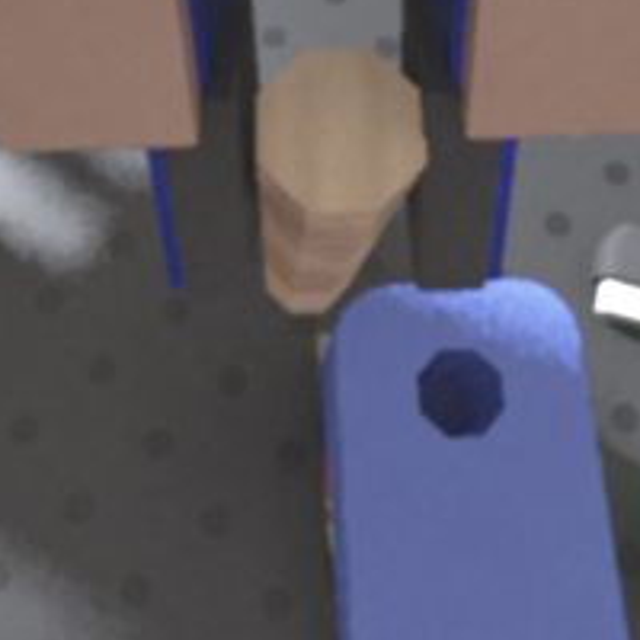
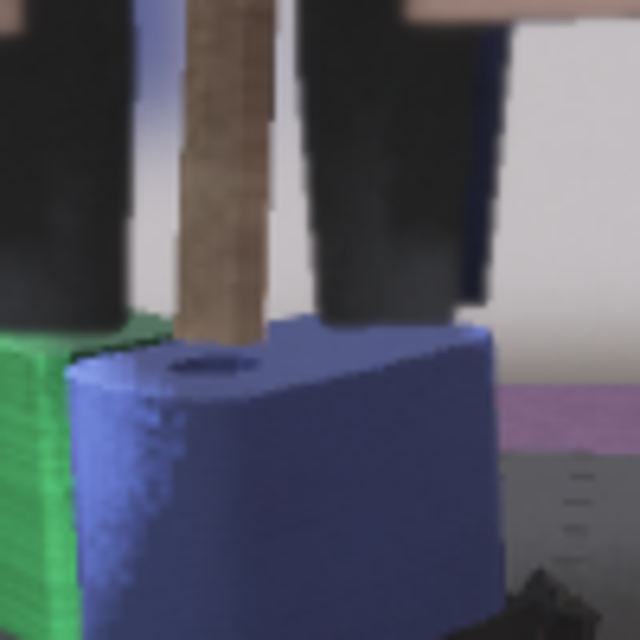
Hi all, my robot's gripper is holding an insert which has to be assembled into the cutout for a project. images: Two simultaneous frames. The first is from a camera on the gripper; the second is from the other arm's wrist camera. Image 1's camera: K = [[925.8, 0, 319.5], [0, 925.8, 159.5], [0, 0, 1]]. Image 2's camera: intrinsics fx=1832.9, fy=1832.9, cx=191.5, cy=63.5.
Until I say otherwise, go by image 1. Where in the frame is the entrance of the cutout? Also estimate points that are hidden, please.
(460,392)

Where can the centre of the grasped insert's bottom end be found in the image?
(306,272)

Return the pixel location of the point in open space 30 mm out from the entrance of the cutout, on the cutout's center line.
(491,366)

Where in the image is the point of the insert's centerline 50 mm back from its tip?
(317,225)

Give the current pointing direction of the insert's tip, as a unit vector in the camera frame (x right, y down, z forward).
[-0.05, 0.25, 0.97]

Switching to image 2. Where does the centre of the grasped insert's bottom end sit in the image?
(219,339)

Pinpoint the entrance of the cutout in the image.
(214,365)

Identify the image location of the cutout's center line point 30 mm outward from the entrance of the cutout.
(205,202)

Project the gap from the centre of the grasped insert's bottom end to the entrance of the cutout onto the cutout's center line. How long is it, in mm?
11.7 mm

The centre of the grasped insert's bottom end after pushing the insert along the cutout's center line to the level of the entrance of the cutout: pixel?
(223,410)

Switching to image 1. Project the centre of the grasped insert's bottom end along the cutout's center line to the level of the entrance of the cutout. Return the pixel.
(305,287)

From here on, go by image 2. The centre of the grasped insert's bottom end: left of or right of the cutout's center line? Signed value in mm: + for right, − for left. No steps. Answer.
+1.2

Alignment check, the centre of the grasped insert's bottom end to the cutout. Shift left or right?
Left

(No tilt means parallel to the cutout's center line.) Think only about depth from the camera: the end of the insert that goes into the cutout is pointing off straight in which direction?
Toward the camera

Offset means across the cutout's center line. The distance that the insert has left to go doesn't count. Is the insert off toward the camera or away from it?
toward

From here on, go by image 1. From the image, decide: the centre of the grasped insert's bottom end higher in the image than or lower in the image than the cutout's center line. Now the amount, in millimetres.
Higher, 20.2 mm

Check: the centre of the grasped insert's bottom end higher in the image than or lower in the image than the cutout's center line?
Higher

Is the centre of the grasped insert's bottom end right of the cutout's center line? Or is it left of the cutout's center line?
Left

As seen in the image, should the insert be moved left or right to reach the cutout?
Right
